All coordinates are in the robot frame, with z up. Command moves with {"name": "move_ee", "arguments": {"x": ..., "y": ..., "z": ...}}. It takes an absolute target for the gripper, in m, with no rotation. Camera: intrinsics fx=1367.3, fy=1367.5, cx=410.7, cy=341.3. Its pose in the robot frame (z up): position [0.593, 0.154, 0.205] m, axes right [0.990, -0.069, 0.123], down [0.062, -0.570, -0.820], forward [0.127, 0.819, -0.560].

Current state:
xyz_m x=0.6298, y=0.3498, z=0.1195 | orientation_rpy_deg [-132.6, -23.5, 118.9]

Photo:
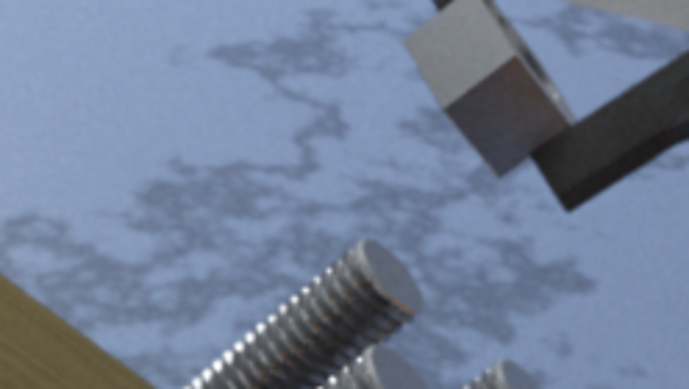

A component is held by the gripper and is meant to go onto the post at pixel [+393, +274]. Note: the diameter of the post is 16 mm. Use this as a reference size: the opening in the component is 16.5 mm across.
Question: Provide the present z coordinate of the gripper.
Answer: 0.1195

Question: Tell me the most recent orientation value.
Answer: [-132.6, -23.5, 118.9]
